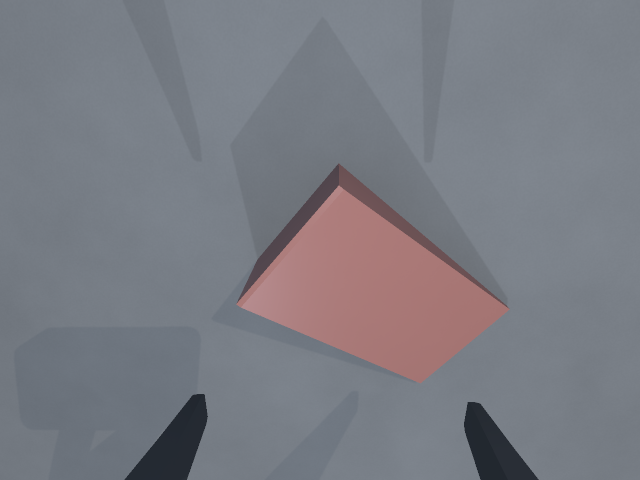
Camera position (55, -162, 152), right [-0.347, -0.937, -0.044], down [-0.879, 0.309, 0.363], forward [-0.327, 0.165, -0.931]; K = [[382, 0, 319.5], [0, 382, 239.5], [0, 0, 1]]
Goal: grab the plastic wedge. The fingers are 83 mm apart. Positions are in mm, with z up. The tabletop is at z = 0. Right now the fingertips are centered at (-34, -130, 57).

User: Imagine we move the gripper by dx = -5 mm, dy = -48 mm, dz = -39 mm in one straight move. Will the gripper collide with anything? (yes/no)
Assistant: yes
